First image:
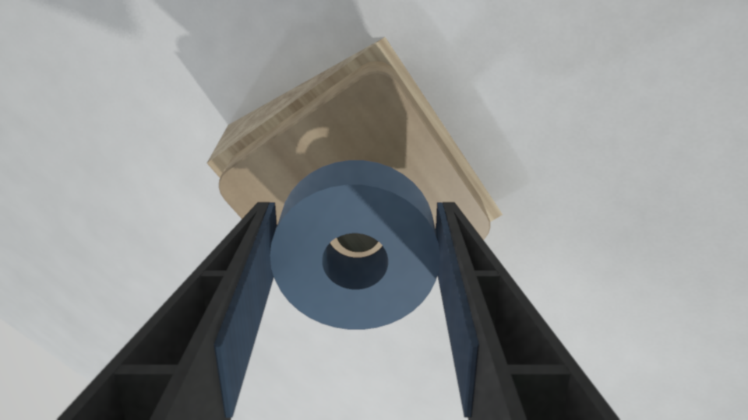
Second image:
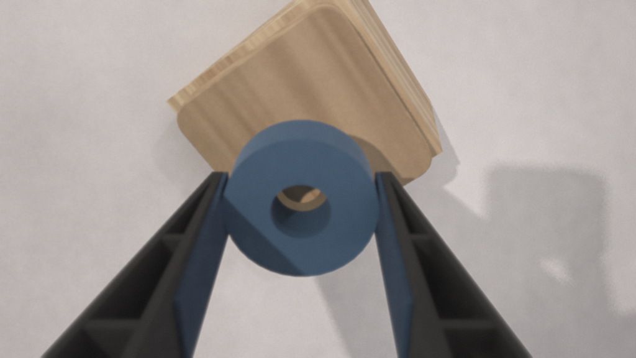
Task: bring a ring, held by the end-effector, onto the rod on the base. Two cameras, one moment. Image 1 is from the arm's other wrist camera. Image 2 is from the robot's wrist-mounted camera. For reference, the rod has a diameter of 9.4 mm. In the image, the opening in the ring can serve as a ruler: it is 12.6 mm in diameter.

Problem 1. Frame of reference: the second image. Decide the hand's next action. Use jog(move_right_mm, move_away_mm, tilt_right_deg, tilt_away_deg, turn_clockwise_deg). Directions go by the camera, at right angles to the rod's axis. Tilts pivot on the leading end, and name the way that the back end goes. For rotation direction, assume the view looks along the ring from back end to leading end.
jog(-0.3, -0.5, 0, 0, 0)
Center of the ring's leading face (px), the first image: (356, 231)
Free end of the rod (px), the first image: (358, 233)
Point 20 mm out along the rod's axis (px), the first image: (355, 287)
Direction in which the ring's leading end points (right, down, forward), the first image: [0.00, -0.44, 0.90]
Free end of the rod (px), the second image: (301, 184)
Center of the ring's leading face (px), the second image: (302, 186)
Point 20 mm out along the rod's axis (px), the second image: (298, 229)
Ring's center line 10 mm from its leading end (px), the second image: (301, 207)
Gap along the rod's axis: 0.1 mm
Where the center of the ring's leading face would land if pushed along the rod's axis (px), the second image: (302, 186)
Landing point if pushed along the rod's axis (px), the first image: (357, 231)
